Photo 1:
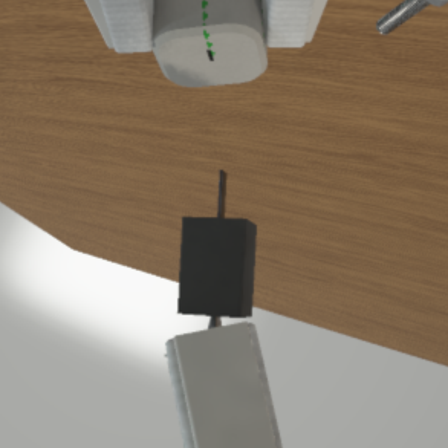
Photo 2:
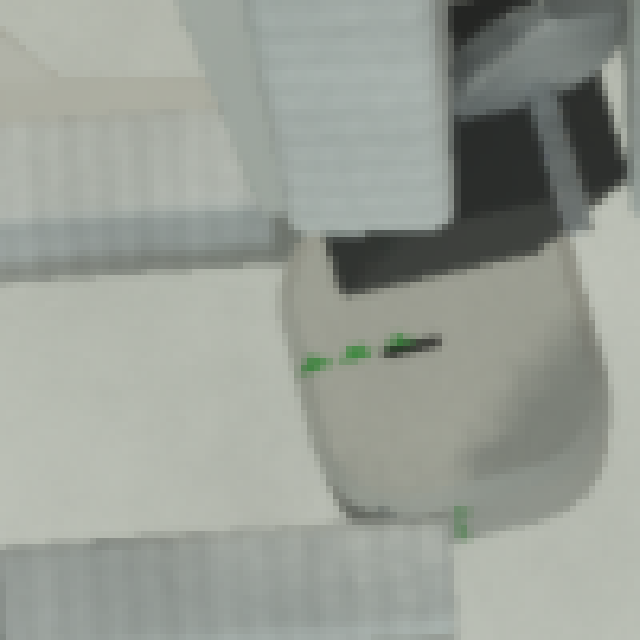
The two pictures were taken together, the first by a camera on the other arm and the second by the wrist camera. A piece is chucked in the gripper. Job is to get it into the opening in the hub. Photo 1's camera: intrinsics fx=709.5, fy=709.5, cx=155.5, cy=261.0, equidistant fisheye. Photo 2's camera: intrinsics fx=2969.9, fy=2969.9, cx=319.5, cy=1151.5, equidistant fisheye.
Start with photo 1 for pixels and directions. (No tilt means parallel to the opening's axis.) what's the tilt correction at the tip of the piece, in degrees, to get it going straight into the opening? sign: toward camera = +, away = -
-16°

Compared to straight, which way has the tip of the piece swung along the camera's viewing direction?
Toward the camera

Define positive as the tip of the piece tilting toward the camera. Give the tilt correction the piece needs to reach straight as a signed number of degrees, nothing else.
-16

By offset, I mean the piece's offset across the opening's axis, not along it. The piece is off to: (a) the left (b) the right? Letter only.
b

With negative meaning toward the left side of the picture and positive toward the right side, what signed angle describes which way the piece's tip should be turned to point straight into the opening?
-3°
